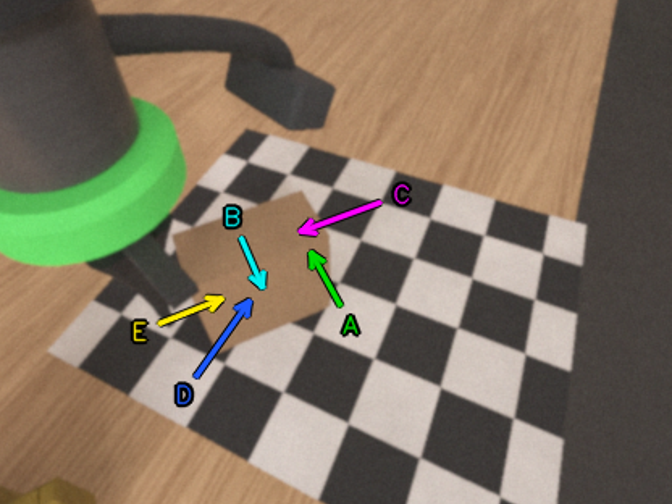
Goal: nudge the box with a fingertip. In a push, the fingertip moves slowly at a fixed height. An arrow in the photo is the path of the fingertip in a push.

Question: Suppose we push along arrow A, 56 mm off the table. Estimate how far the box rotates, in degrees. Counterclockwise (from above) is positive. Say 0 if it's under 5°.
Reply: 20
